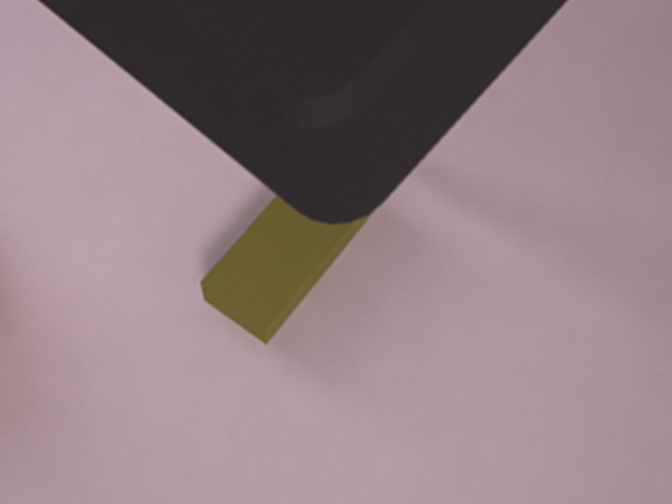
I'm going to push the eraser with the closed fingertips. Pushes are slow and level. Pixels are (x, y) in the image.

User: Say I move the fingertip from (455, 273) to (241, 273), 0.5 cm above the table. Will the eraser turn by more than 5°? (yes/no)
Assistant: yes
